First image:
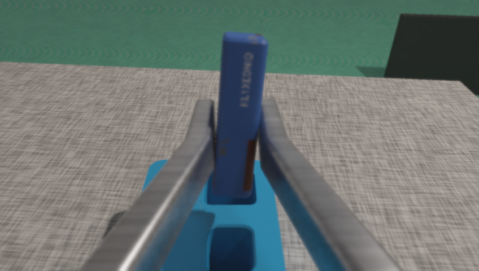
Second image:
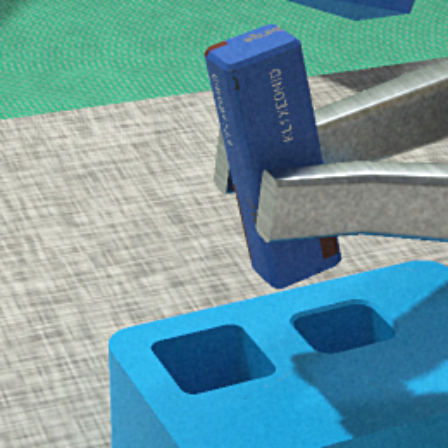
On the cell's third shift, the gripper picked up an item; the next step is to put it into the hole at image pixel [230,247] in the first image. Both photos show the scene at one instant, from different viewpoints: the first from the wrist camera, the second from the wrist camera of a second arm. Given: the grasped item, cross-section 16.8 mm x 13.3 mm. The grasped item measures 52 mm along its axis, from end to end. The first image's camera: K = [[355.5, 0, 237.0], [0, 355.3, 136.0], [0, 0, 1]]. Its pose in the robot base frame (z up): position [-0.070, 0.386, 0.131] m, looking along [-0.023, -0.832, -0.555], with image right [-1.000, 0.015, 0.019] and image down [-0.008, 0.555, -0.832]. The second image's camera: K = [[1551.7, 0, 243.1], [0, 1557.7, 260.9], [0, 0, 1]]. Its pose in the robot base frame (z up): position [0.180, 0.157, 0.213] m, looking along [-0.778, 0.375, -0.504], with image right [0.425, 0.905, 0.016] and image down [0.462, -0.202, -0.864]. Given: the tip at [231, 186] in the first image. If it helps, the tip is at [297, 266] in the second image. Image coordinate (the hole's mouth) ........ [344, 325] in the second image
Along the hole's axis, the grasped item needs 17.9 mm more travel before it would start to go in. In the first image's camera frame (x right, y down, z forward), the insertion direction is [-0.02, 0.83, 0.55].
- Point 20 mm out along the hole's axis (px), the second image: [348, 246]
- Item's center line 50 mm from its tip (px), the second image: [252, 52]
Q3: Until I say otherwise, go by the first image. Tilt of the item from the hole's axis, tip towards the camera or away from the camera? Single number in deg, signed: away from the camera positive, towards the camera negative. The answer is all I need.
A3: -11.4
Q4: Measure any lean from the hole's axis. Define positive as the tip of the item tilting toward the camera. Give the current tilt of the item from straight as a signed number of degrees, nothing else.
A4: 11.4
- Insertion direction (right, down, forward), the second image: [-0.02, 0.86, 0.50]
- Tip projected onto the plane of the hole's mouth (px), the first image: [230, 221]
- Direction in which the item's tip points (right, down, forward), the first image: [-0.09, 0.92, 0.38]
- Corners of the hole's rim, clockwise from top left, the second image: [287, 317], [365, 298], [402, 334], [321, 354]
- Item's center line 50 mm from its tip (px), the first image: [244, 41]
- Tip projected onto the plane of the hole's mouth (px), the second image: [294, 337]
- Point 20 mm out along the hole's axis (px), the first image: [230, 206]
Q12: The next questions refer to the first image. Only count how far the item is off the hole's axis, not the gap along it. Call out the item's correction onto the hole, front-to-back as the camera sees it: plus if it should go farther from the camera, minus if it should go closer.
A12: -12.2 mm
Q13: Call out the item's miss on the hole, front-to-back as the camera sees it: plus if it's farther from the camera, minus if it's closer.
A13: +12.2 mm
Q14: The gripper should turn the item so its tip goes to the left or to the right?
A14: So the tip goes to the right.
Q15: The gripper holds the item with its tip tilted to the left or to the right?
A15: The tip is tilted to the left.
